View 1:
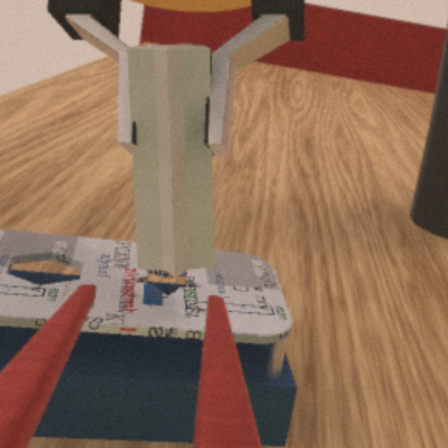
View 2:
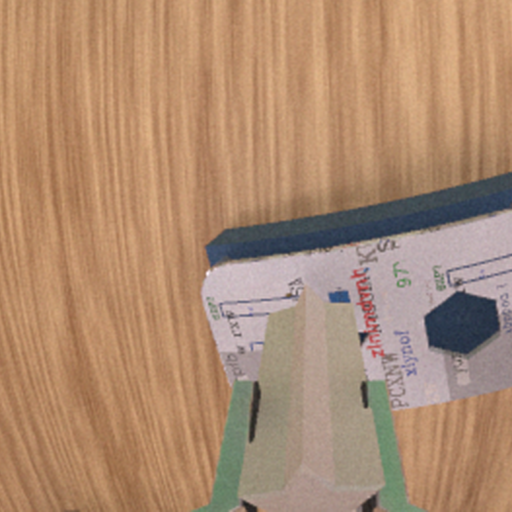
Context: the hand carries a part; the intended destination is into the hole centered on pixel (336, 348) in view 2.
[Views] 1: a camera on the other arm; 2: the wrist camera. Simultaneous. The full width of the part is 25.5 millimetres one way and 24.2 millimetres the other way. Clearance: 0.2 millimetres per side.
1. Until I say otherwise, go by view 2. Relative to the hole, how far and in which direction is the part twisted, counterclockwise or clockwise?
It's twisted 5° clockwise.
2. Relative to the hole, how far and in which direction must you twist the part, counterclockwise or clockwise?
Twist it 5° counterclockwise.
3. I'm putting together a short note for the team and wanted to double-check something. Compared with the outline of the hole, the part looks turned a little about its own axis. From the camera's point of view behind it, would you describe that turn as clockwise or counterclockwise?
Clockwise
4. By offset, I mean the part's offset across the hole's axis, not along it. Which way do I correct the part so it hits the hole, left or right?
right
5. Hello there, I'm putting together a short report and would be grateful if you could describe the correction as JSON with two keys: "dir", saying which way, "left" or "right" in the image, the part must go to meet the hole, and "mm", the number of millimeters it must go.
{"dir": "right", "mm": 10.0}
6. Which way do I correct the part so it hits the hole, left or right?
right
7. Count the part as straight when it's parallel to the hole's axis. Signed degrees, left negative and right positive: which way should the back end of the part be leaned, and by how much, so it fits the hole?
-10°
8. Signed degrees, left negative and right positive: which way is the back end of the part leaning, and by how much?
+10°
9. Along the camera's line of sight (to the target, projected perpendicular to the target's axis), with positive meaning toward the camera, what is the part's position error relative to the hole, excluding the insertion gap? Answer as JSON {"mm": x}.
{"mm": 18.1}
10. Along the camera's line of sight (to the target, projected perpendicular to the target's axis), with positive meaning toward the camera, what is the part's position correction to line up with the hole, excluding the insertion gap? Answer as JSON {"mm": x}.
{"mm": -18.1}
